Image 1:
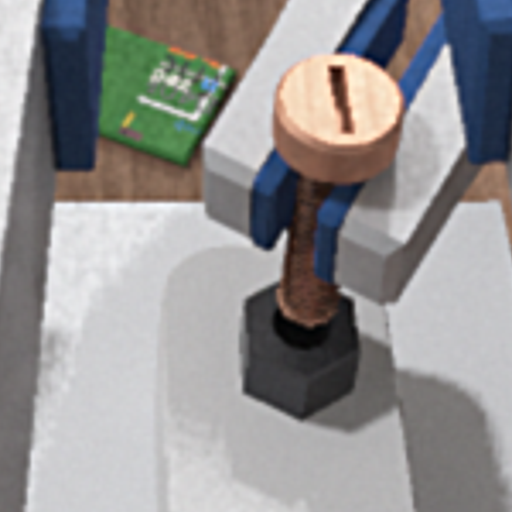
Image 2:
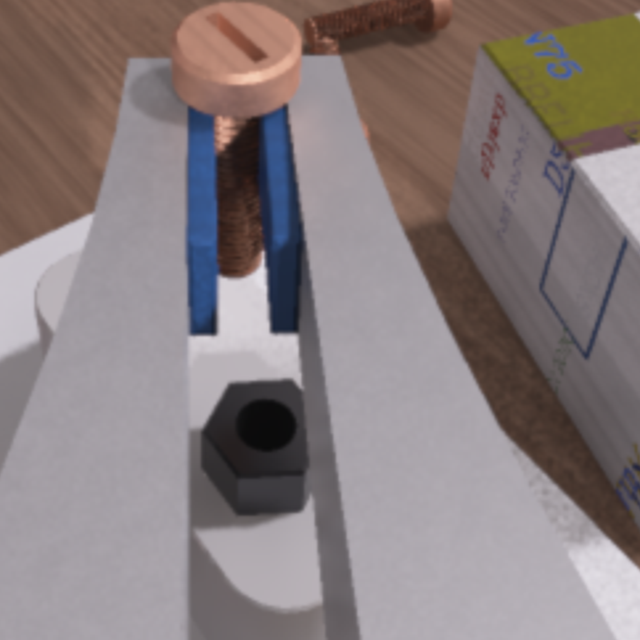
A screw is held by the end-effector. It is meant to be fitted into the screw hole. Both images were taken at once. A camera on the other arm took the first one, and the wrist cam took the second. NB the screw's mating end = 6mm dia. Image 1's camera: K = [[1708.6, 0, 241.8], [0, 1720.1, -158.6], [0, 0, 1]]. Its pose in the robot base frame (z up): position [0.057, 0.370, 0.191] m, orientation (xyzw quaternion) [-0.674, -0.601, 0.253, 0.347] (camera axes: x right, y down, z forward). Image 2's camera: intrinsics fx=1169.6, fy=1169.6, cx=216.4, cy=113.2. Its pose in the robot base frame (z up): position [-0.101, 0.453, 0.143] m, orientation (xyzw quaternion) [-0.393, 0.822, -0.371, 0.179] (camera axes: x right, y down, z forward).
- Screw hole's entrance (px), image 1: [302, 323]
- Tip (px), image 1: [307, 299]
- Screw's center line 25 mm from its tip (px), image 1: [336, 126]
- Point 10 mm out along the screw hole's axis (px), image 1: [311, 265]
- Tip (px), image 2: [234, 258]
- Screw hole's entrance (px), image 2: [266, 424]
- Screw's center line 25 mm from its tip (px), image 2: [235, 68]
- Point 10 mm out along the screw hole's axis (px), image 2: [268, 367]
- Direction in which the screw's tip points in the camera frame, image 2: [0.00, 0.75, 0.66]
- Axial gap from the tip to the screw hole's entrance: 16.8 mm
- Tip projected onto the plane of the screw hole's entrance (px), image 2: [233, 358]
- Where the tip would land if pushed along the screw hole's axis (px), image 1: [291, 398]

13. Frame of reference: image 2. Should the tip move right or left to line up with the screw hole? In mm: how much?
Right, 3.8 mm

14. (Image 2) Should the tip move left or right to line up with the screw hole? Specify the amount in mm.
Right, 3.8 mm

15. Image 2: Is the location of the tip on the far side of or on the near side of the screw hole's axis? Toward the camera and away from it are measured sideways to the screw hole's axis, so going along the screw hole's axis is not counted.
Far side

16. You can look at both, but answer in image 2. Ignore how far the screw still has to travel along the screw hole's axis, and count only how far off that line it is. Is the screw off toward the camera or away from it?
away

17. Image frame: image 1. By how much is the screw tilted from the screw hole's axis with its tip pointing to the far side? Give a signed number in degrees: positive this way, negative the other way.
0
